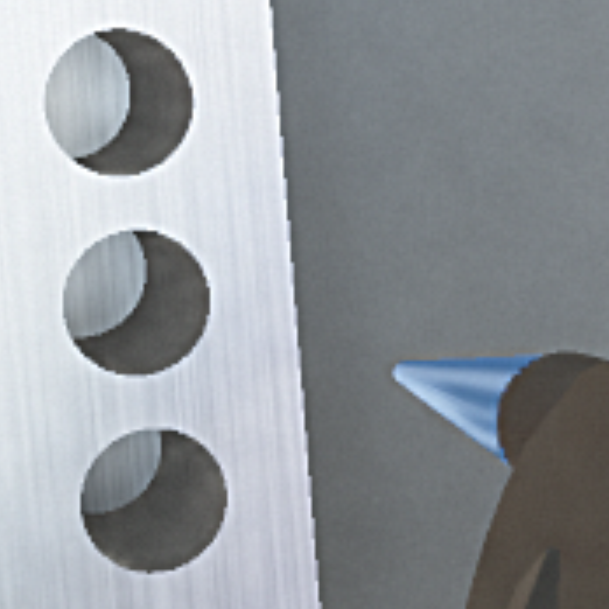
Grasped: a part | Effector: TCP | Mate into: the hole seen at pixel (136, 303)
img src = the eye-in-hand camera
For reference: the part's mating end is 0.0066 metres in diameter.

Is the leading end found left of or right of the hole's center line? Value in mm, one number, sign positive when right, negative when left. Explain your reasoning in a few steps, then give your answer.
Leading end at (405, 372), hole at (136, 303)
Gap along the axis ≈ 24.5 mm
Pushed straight in, it lands at (314, 332)
Its miss has a component of 177.2 px right
Scale that way ≈ 15.63 px/mm
Offset = 177.2 / 15.63 = 11.3 mm
So: 11.3

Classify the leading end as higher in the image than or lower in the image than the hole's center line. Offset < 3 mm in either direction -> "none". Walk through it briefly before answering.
Leading end at (405, 372), hole at (136, 303)
Gap along the axis ≈ 24.5 mm
Pushed straight in, it lands at (314, 332)
Its miss has a component of 34.9 px down in the image
Scale that way ≈ 15.6 px/mm
Offset = 34.9 / 15.6 = 2.2 mm
So: none

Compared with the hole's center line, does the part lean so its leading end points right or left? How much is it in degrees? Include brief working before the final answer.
Leading end at (405, 372)
20 mm back along its center line: (519, 408)
If it were straight, that would be at (498, 414)
The difference has a component of 21.4 px right
At about 18.9 px/mm, that's 21.4 / 18.9 = 1.1 mm
Its tail end leans asin(1.1 / 20) = 3° that way, so its leading end points left
So: 3° left

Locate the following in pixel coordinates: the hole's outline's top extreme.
(135, 229)

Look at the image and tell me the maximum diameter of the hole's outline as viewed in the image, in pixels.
149

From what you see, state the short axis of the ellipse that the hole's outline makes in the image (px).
145

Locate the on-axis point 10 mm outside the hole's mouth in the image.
(163, 317)
